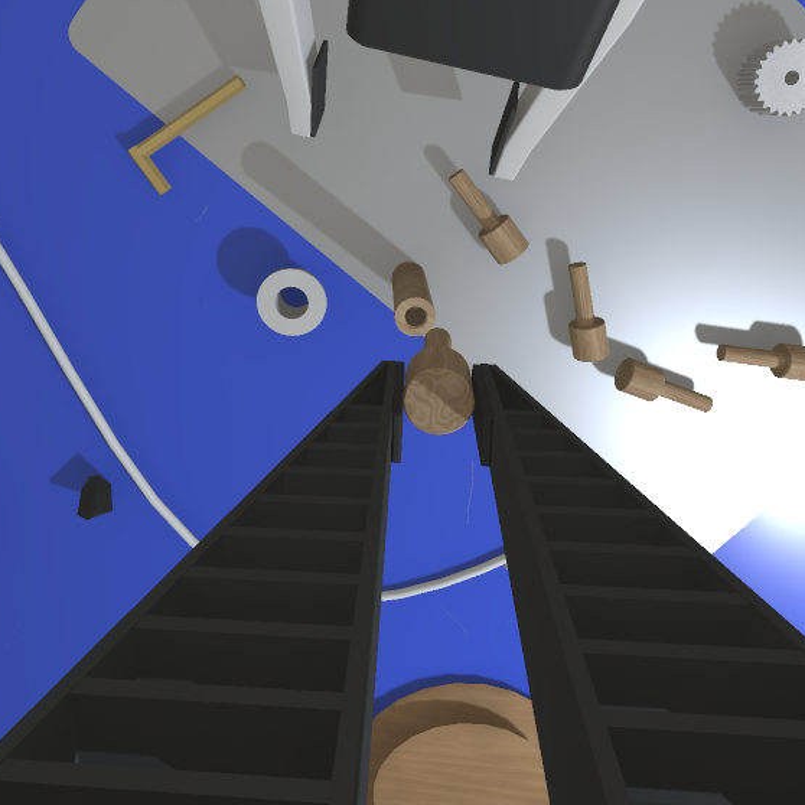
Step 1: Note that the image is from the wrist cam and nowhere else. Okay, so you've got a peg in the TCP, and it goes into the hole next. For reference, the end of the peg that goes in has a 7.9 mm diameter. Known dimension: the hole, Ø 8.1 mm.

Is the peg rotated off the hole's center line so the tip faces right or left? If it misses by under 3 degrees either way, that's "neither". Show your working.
Tip at (437, 340)
30 mm back along its center line: (438, 378)
If it were straight, that would be at (448, 383)
The difference has a component of 8.9 px left
At about 4.01 px/mm, that's 8.9 / 4.01 = 2.2 mm
Its rear end leans asin(2.2 / 30) = 4° that way, so its tip points right
Final answer: Right
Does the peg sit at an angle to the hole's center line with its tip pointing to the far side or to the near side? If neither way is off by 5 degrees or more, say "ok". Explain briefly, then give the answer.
Tip at (437, 340)
30 mm back along its center line: (438, 378)
If it were straight, that would be at (448, 383)
The difference has a component of 6.1 px to the near side
At about 3.68 px/mm, that's 6.1 / 3.68 = 1.7 mm
Its rear end leans asin(1.7 / 30) = 3° that way, so its tip points to the far side
Final answer: ok
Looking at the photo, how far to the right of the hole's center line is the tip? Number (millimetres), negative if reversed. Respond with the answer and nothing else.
+5.7
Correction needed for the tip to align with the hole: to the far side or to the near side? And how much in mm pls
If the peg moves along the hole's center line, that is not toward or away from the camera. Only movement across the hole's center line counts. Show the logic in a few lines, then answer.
Tip at (437, 340), hole at (415, 317)
Gap along the axis ≈ 59.1 mm
Pushed straight in, it lands at (424, 285)
Its miss has a component of 29.5 px to the near side
Scale that way ≈ 2.5 px/mm
Offset = 29.5 / 2.5 = 11.8 mm
Final answer: 11.8 mm to the far side
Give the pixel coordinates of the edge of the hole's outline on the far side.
(417, 326)
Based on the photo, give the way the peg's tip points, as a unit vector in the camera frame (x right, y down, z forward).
[0.09, -0.24, 0.97]
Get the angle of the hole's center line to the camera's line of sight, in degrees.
19
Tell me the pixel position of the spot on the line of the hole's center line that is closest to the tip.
(426, 380)
